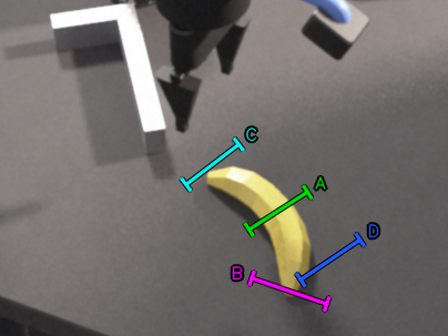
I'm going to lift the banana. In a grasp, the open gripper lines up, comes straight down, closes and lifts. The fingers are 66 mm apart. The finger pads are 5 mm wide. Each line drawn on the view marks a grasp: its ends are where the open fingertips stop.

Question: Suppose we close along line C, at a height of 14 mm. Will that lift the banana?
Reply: No.
